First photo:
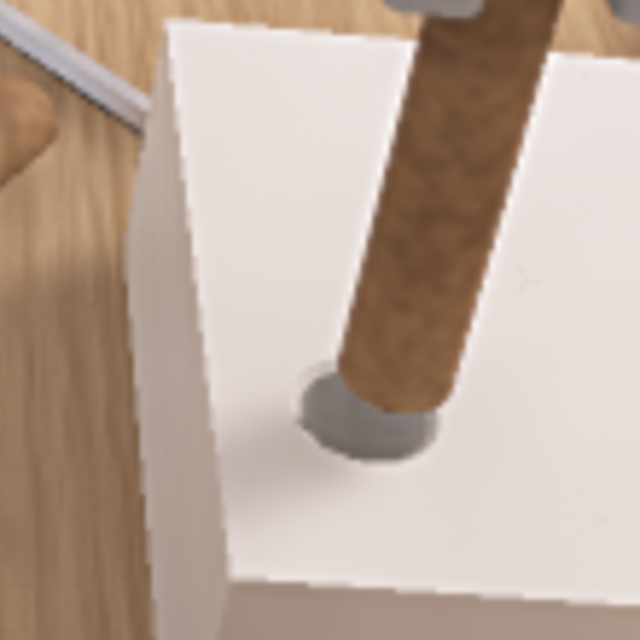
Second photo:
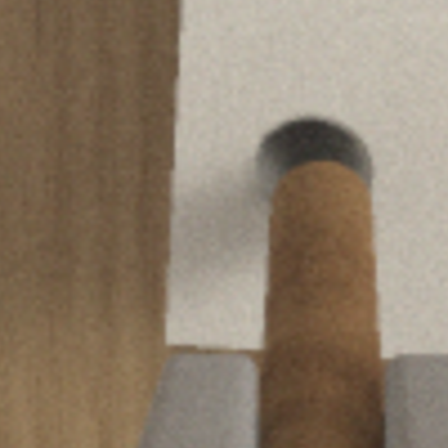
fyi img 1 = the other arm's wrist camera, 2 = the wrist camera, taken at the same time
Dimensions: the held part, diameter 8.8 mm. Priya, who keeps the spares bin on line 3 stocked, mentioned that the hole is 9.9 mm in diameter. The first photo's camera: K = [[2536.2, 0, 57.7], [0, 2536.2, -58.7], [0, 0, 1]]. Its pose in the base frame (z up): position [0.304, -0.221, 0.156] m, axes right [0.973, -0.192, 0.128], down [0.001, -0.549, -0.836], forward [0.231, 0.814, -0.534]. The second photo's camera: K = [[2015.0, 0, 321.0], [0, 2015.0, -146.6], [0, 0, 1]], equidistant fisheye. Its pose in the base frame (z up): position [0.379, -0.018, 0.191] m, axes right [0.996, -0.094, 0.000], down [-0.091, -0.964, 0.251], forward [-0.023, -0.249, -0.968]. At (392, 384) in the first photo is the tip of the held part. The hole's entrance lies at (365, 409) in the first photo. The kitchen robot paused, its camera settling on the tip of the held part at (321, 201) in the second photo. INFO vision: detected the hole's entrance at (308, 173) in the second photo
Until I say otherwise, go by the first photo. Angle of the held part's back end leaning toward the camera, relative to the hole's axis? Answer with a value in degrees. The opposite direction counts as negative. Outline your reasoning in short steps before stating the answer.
If it were straight, the held part would be seen about 50° from end-on
It's seen about 50° from end-on
Its back end leans 50 - 50 = 0°
=> 0
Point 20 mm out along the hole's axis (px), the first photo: (418, 202)
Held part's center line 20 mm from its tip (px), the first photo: (448, 173)
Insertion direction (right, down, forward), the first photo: [-0.13, 0.84, 0.53]
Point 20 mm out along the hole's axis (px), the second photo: (306, 274)
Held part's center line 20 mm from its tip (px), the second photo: (321, 307)
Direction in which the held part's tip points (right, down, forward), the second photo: [0.00, -0.25, 0.97]
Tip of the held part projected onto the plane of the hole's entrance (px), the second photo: (321, 185)
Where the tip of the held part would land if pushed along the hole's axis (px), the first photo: (382, 419)
